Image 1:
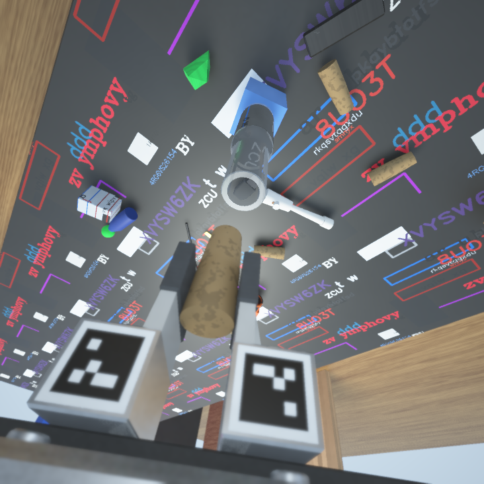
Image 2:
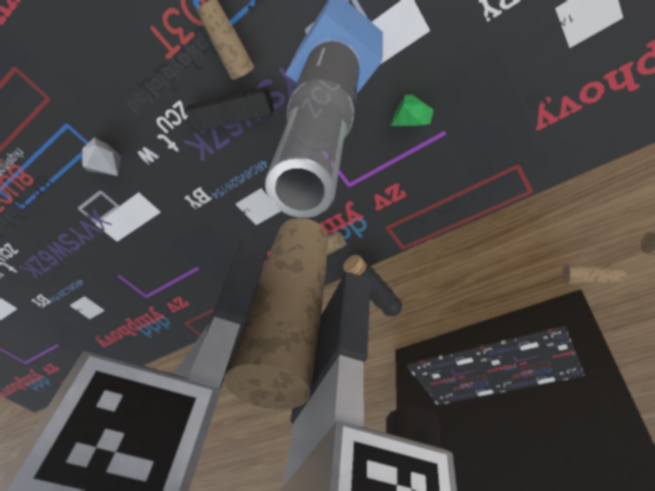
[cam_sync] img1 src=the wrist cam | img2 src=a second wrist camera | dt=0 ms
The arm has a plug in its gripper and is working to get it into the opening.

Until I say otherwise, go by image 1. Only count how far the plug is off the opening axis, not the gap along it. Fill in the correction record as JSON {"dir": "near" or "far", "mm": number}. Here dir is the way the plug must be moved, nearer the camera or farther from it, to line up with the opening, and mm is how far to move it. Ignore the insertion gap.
{"dir": "near", "mm": 5.8}
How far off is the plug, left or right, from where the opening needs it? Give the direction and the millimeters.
2.9 mm left
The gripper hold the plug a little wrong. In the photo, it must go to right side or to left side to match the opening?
Right side
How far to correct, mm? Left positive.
-2.9 mm
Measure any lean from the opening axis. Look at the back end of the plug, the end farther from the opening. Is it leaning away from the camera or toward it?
Toward it
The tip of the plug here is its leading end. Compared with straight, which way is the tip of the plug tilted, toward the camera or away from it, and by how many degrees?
Away from the camera, 3°
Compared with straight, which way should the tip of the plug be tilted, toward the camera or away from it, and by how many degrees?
Toward the camera, 3°
